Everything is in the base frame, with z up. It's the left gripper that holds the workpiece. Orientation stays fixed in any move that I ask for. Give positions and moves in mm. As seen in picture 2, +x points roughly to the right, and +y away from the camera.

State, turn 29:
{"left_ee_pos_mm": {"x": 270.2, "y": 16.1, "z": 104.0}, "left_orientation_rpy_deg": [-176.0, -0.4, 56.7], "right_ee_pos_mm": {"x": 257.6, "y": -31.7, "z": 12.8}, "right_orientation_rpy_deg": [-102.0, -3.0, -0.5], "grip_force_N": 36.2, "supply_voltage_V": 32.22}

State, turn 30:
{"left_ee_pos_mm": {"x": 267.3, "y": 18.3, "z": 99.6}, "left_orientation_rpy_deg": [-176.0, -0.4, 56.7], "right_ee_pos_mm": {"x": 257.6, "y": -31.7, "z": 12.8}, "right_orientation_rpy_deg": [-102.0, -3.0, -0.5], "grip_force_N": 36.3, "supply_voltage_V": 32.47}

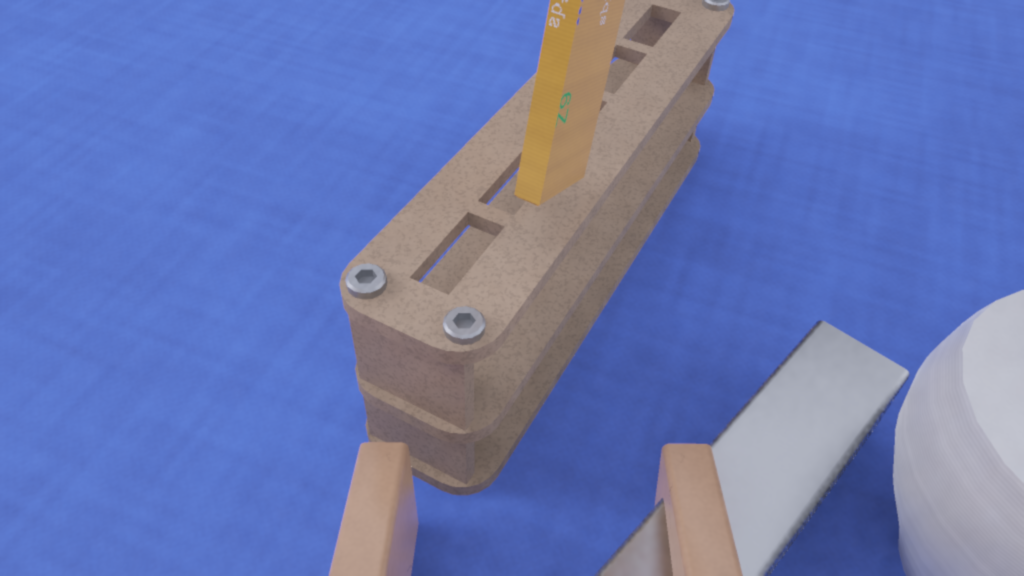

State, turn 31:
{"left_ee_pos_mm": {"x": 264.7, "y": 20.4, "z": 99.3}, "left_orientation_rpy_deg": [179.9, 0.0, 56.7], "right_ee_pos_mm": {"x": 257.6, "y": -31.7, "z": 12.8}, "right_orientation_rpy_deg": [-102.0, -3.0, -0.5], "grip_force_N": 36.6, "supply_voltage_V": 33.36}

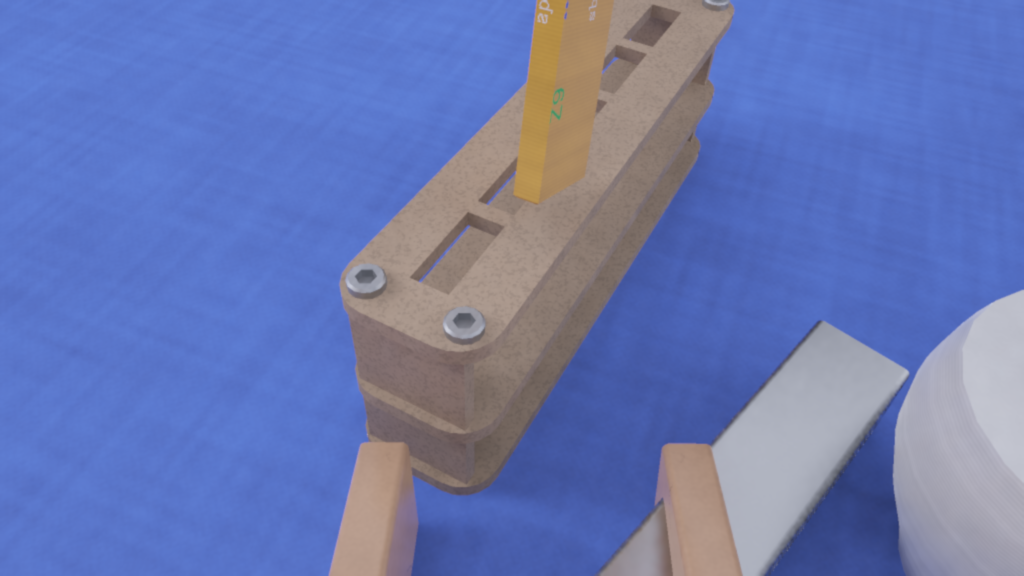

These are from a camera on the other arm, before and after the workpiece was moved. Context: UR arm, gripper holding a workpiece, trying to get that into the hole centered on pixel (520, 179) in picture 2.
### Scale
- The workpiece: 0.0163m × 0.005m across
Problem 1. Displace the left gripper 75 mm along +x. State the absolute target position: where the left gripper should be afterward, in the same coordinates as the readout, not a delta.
{"x": 339.7, "y": 20.4, "z": 99.3}

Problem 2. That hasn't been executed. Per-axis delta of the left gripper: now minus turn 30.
{"x": -2.6, "y": 2.1, "z": -0.3}
